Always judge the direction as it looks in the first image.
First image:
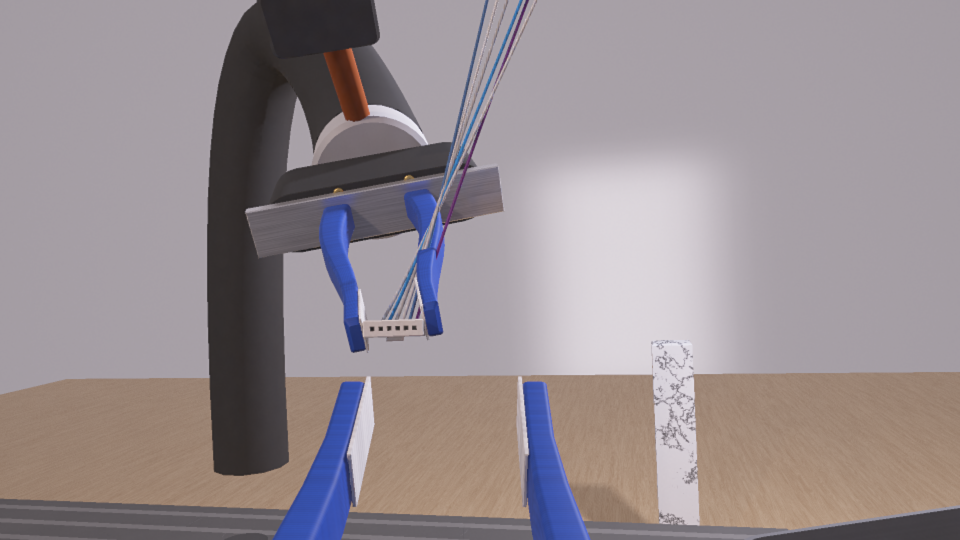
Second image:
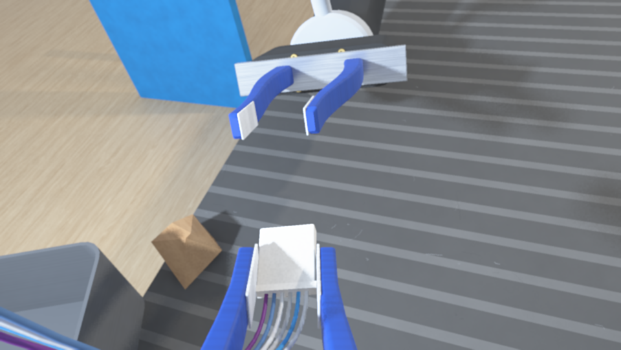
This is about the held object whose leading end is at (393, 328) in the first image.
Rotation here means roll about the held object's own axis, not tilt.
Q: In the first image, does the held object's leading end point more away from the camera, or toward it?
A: Toward
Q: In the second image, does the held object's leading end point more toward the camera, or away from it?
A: Away
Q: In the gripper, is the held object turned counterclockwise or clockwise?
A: Clockwise
